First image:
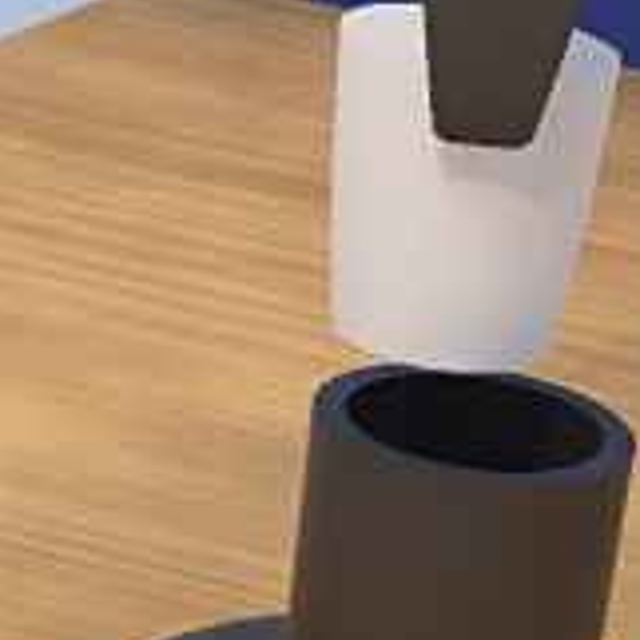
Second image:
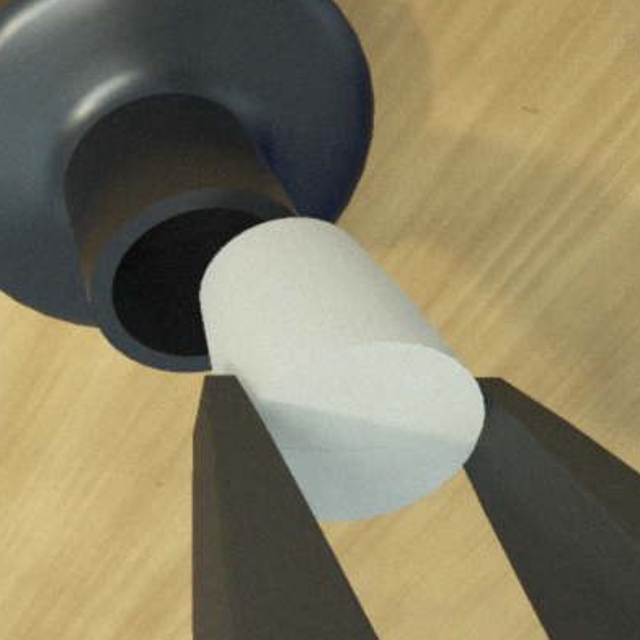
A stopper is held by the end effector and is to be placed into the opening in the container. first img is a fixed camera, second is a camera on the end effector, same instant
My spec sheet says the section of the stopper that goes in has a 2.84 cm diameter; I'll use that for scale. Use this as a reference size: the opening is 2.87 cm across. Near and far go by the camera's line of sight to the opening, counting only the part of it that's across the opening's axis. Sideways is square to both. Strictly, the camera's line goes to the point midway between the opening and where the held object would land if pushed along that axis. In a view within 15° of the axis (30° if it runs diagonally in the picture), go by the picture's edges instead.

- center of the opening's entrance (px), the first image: [475, 421]
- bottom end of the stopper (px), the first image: [440, 332]
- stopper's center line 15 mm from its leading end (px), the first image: [458, 202]
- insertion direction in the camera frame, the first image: [-0.14, 0.90, 0.41]
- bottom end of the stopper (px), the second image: [282, 287]
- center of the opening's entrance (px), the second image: [202, 285]
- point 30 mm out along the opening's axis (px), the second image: [253, 411]
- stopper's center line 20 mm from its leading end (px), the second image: [325, 371]
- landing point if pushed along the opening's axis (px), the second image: [270, 264]
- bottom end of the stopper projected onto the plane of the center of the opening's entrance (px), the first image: [433, 384]

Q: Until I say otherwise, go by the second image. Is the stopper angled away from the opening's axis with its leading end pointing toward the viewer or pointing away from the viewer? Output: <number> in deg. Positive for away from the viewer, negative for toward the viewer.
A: 0

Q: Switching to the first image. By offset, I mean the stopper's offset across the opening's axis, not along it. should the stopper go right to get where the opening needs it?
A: yes

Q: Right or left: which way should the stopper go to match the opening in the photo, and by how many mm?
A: Right, 5.1 mm
